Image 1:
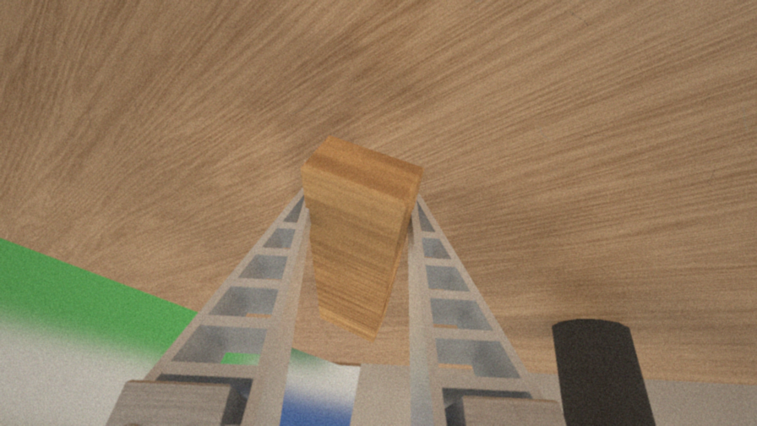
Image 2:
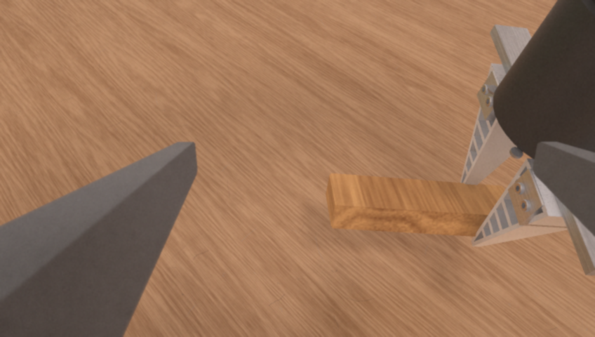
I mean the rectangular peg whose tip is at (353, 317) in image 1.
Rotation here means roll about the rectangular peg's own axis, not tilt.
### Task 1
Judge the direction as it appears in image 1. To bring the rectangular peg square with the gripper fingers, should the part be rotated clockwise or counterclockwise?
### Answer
counterclockwise
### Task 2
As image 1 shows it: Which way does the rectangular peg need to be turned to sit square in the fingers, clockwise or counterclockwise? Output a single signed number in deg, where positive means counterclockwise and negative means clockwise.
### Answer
22.0
